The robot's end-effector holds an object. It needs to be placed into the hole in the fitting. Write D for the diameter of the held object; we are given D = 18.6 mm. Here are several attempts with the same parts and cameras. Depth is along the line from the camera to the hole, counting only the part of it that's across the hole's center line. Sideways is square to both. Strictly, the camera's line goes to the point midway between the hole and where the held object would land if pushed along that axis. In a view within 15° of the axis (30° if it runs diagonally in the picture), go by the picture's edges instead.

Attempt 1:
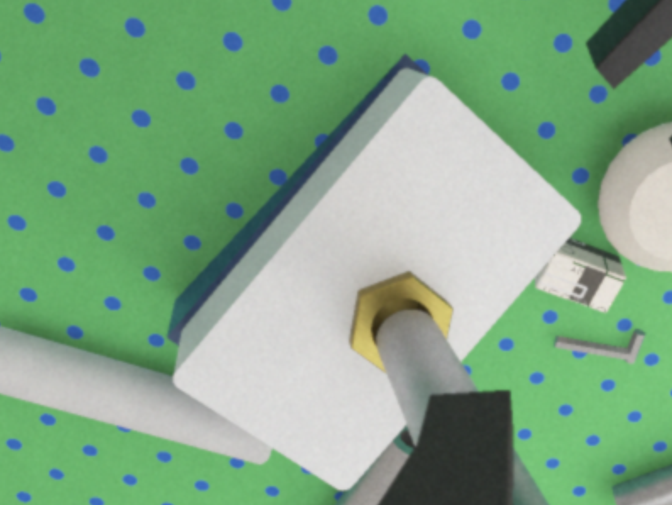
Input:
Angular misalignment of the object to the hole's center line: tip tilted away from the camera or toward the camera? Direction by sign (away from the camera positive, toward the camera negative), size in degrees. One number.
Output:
0
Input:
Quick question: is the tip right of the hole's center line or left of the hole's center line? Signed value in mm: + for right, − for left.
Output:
0.0
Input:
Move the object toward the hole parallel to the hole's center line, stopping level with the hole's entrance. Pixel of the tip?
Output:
[403, 328]

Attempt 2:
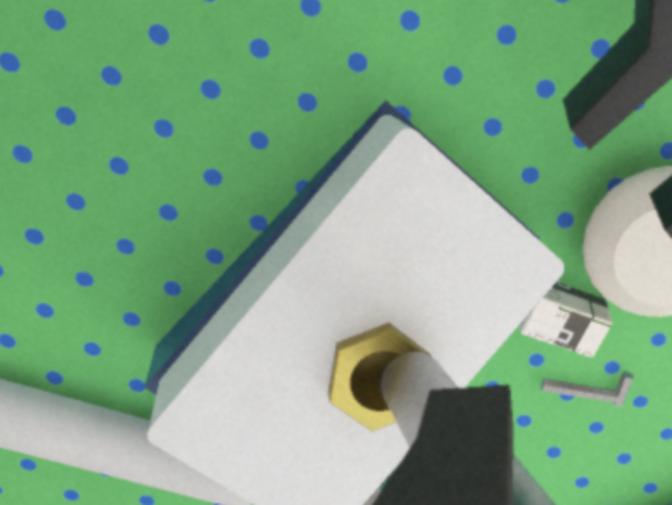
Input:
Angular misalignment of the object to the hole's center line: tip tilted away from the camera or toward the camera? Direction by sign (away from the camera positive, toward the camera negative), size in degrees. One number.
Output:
7
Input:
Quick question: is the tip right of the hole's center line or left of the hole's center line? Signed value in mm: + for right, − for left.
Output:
8.0
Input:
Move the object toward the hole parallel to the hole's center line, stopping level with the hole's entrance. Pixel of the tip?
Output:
[411, 378]

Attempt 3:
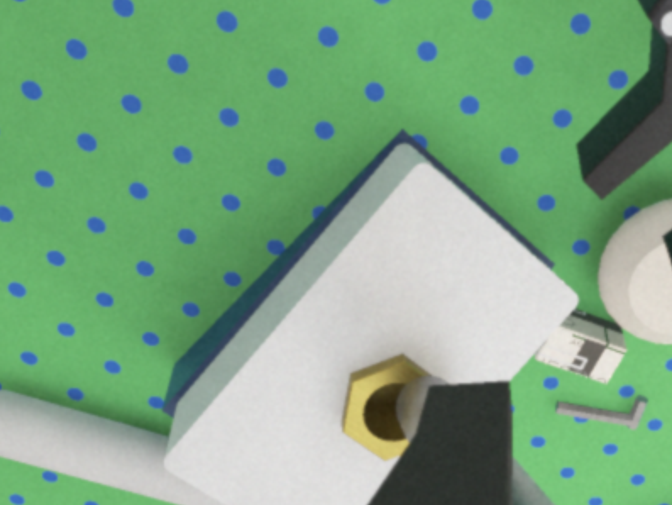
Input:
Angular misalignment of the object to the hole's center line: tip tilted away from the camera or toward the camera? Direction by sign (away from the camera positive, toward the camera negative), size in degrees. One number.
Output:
13
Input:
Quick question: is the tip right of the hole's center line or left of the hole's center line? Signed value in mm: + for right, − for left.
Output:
9.5
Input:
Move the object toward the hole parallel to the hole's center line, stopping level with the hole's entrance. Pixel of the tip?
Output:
[427, 404]

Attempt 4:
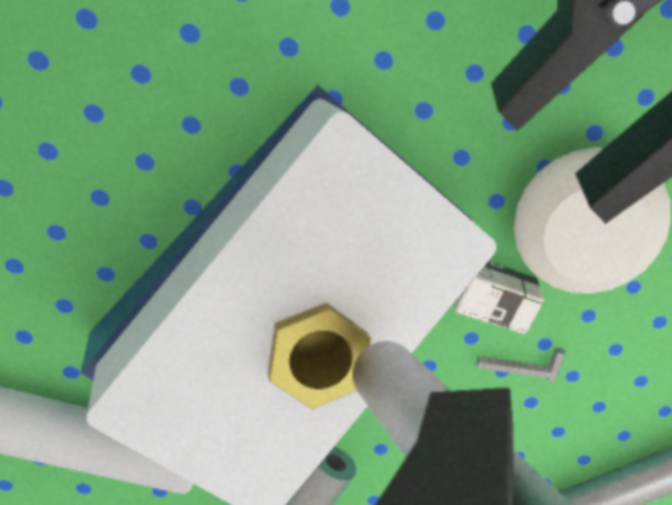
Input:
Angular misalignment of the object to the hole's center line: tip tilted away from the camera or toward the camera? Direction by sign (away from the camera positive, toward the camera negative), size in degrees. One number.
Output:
5
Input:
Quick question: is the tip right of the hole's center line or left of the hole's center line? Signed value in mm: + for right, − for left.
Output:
14.4
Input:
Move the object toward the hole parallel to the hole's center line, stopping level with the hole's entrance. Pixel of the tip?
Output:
[371, 351]

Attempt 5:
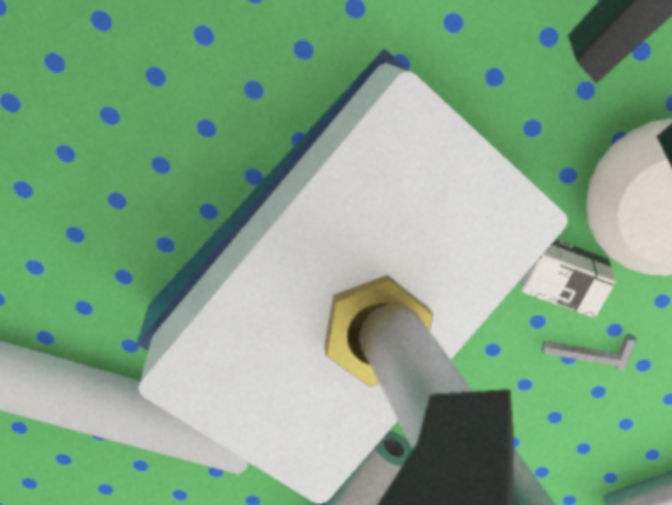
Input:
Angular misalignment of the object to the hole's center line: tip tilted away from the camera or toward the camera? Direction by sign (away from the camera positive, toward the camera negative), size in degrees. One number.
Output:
-2
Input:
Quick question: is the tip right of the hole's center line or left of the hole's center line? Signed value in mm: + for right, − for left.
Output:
3.1
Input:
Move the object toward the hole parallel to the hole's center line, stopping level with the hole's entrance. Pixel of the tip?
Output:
[391, 333]

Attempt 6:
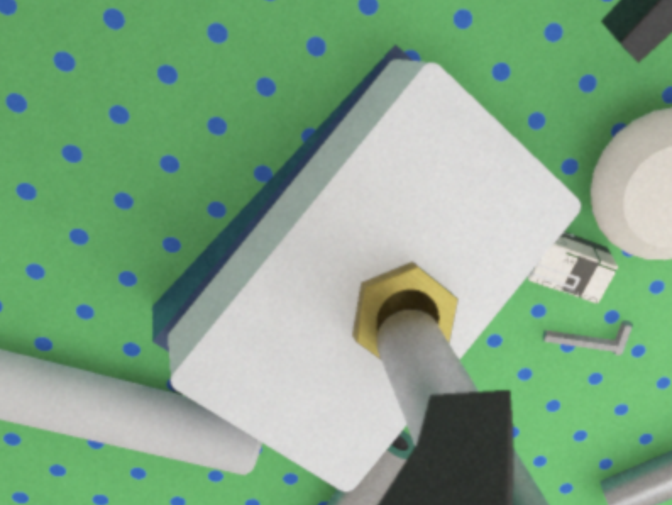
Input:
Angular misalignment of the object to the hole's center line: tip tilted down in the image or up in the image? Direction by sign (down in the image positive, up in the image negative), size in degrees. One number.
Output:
-1
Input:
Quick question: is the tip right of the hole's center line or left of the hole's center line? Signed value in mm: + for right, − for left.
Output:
-1.5
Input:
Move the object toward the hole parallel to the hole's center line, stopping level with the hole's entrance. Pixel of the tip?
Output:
[404, 334]

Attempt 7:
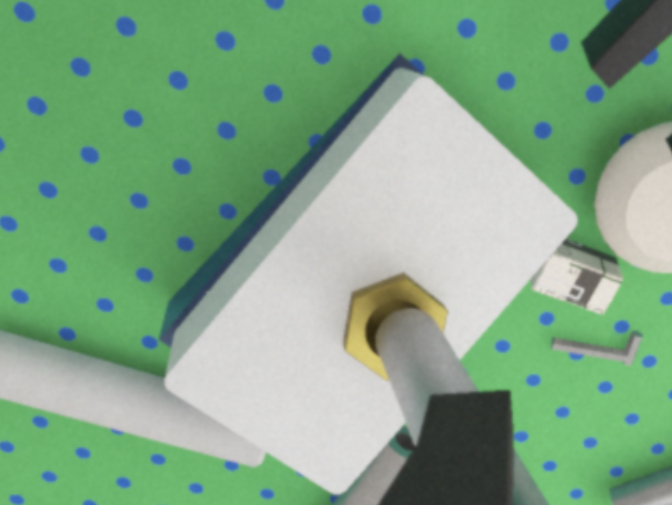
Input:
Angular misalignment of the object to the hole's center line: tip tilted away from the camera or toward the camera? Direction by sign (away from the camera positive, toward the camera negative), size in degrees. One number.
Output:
0
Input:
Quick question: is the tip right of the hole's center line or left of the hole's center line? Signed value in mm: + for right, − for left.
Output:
1.8
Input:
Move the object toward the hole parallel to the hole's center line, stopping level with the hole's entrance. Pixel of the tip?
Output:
[403, 330]

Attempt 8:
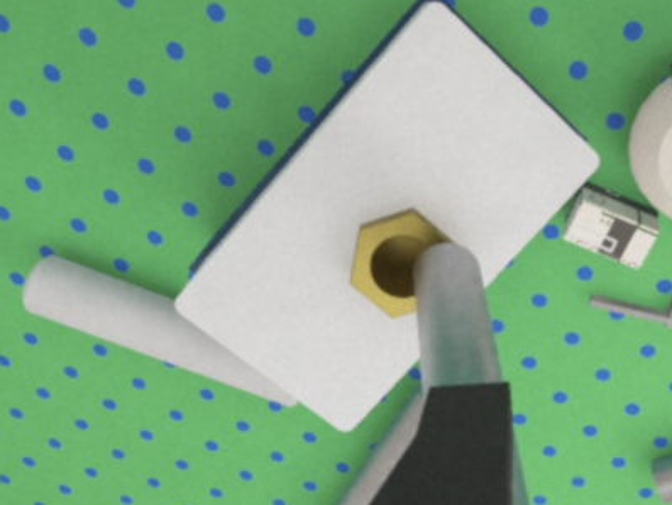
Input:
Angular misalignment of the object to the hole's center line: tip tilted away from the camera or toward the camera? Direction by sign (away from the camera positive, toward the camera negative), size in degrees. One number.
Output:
-12
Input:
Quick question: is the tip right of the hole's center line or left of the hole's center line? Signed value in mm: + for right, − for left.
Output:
12.0
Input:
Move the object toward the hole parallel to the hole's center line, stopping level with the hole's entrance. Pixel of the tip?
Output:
[445, 263]
